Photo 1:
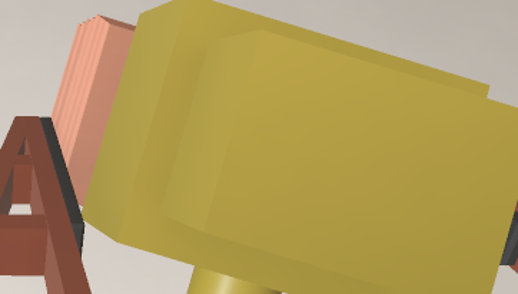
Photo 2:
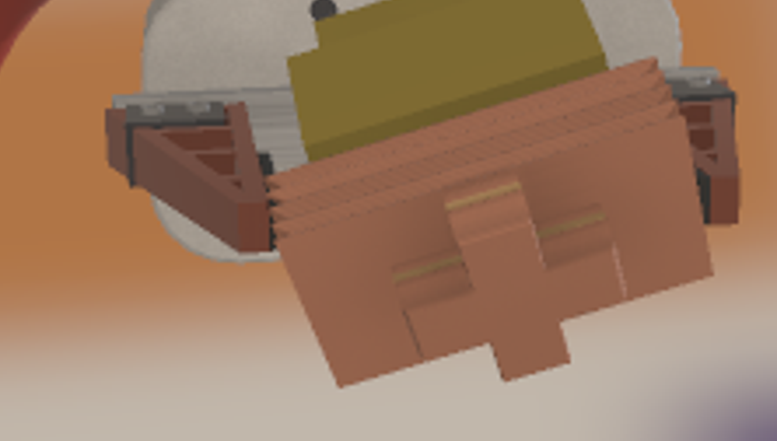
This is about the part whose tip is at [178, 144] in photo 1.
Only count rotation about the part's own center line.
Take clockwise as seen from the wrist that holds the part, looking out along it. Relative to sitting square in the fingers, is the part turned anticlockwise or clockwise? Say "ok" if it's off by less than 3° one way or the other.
clockwise
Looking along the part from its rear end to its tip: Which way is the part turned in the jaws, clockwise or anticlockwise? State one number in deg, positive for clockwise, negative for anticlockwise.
17
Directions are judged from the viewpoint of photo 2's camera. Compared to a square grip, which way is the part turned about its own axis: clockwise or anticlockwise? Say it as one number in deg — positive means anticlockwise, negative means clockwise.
17
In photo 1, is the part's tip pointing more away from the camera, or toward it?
away
